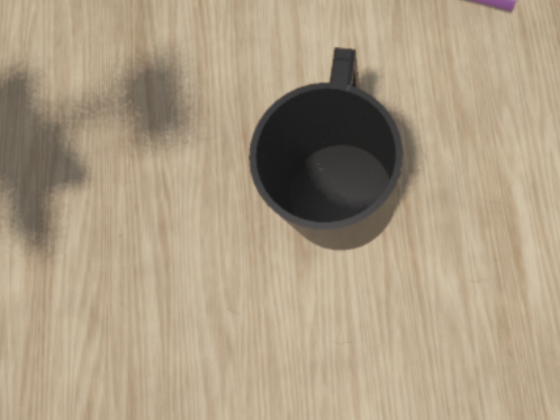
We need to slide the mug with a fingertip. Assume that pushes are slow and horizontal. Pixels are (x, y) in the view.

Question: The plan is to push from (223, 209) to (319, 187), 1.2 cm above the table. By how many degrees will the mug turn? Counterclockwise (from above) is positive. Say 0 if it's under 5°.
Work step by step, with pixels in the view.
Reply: In the view, it goes mostly right.
The center of mass is at (337, 170). Projected to the push's height, it's at (341, 182).
The push's line passes through the center of mass.
Pushing right, through the center of mass, slides it with almost no turn.
Answer: 0
